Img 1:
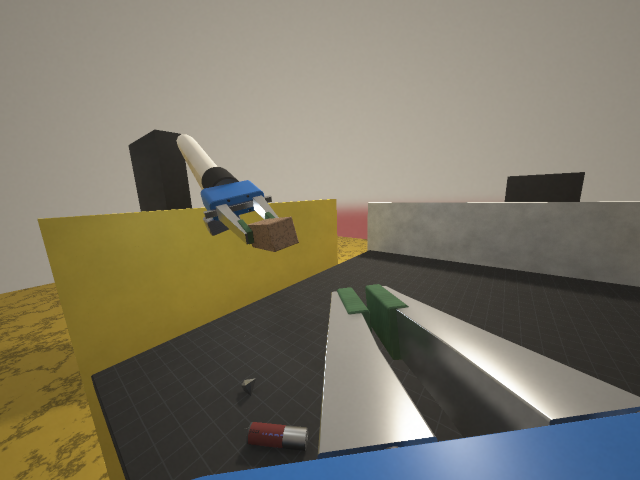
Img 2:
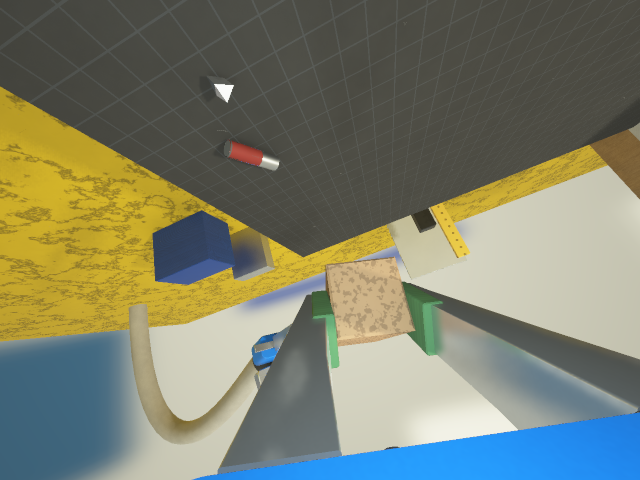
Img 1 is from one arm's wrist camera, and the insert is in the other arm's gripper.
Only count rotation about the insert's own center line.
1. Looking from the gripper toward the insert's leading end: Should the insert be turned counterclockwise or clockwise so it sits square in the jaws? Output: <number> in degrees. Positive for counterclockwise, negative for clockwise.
0
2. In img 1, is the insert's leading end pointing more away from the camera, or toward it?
toward
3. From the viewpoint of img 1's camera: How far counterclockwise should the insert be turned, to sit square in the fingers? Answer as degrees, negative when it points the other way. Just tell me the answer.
0
